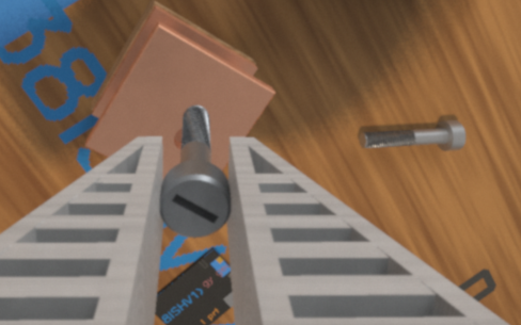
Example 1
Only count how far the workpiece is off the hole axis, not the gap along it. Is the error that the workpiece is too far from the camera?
No

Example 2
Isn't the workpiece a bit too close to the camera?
Yes

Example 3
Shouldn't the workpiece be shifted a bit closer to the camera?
No

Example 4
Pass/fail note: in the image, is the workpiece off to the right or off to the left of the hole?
Off to the right

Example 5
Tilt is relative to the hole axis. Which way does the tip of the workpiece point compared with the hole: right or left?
Right
